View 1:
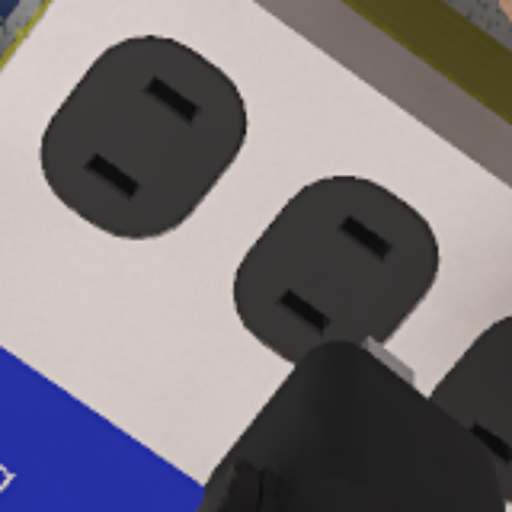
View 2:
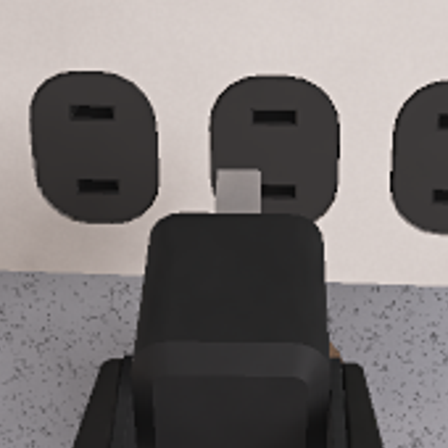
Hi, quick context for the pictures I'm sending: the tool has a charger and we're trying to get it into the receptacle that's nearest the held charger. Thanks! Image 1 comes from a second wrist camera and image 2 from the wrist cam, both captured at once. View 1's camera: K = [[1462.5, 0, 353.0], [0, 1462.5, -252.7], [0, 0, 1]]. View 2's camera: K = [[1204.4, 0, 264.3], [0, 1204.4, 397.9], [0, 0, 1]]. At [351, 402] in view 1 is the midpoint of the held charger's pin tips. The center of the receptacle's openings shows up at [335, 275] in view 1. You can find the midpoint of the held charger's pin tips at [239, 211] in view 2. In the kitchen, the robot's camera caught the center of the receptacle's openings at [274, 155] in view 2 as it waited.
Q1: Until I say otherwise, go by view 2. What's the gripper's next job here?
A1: Tilt the charger's rear end 6 deg left and 8 deg closer to the camera, pivoting on its tip. Shift the charger 3.3 mm right and 0.8 mm closer to the camera. Then slide it straight in.
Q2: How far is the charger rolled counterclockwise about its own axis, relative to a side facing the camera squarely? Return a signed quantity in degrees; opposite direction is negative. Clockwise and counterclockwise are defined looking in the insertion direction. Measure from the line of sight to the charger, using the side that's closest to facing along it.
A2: 2
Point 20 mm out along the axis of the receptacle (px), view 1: [327, 370]
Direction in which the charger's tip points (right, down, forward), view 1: [0.00, 0.00, 1.00]
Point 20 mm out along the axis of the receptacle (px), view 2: [263, 203]
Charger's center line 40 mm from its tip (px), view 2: [232, 388]
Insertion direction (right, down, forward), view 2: [0.08, -0.53, 0.84]
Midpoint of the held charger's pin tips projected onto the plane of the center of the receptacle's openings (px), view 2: [253, 155]
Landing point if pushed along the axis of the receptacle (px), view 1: [357, 290]
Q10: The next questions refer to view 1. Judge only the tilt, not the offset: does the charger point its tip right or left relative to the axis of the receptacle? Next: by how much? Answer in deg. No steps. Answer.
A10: Left, 1 deg
